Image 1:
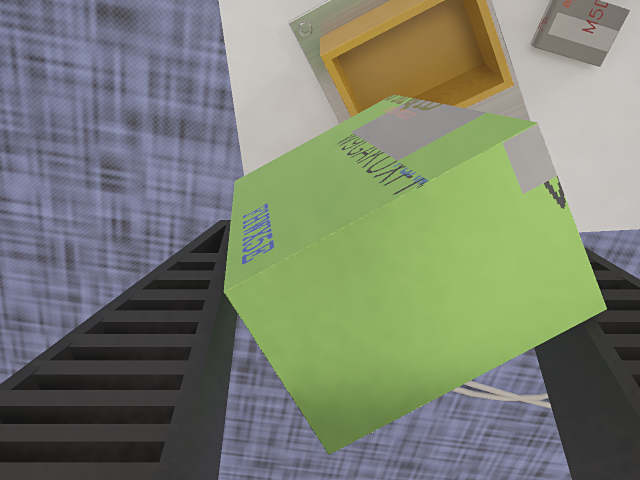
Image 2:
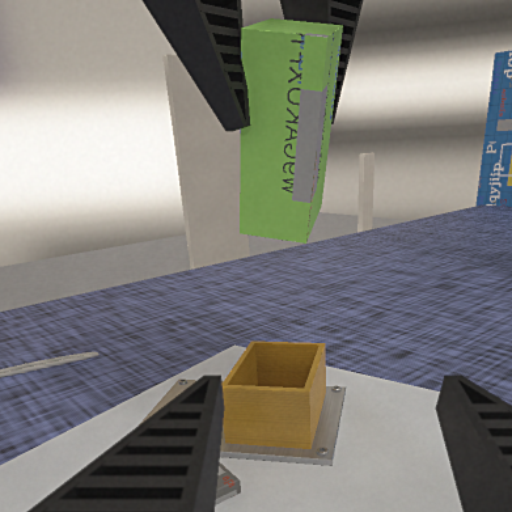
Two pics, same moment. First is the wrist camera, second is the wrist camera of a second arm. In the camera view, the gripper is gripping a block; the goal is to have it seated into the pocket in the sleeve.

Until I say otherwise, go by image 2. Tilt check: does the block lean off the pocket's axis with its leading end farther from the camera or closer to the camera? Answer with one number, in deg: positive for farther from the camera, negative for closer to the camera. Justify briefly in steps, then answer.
If it were straight, the block would be seen about 82° from end-on
It's seen about 68° from end-on
Its rear end leans 82 - 68 = 14° closer to the camera, so its leading end points farther from the camera
So: 14

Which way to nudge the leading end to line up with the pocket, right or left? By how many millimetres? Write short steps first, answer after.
Leading end at [283, 219], pocket at [276, 363]
Gap along the axis ≈ 67.9 mm
Pushed straight in, it lands at [288, 338]
Its miss has a component of 12.8 px right
Scale that way ≈ 1.77 px/mm
Offset = 12.8 / 1.77 = 7.2 mm
So: Left, 7.2 mm

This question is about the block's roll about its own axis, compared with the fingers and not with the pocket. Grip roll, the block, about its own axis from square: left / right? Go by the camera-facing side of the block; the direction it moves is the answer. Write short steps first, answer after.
Across its leading end, its midline runs from [252, 214] to [314, 223]
Square in the fingers, that would run from [259, 209] to [308, 228]
So it's rolled about 28° right
So: Right

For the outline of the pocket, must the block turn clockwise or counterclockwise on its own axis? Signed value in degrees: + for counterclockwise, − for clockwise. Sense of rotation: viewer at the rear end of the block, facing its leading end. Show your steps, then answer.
Across its leading end, its midline runs from [252, 214] to [314, 223]
Matched to the pocket, that would run from [252, 214] to [314, 223]
So it's rolled about 0°
So: 0

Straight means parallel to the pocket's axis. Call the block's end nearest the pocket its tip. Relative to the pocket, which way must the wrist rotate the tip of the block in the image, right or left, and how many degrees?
Right, 6 degrees

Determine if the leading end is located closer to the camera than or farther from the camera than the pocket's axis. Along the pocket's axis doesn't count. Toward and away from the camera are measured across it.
Farther

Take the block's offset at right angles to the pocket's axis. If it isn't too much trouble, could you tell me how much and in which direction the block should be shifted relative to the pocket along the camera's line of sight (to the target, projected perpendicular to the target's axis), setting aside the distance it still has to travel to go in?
35.3 mm toward the camera
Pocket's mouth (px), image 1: [418, 70]
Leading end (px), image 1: [340, 188]
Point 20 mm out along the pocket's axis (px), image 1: [427, 85]
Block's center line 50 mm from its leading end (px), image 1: [378, 238]
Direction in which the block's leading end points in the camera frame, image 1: [-0.13, -0.30, 0.95]
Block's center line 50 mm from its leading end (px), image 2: [290, 113]
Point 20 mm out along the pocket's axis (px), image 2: [274, 327]
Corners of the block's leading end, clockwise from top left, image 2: [263, 198], [321, 206], [306, 243], [239, 233]
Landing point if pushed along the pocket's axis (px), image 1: [334, 113]
